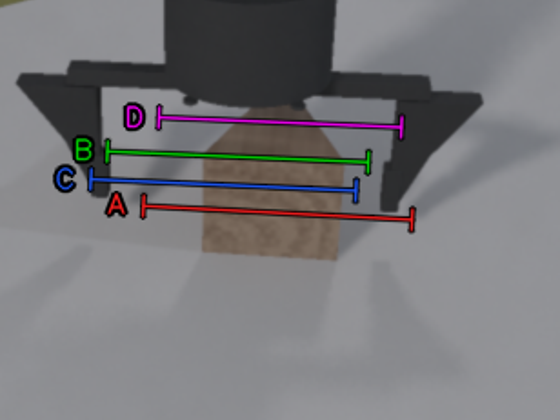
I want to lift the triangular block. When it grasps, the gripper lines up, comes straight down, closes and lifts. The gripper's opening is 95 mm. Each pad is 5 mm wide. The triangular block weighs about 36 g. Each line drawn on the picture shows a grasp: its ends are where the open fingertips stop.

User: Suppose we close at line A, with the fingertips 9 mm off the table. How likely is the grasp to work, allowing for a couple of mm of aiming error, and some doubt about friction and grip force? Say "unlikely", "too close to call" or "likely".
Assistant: likely
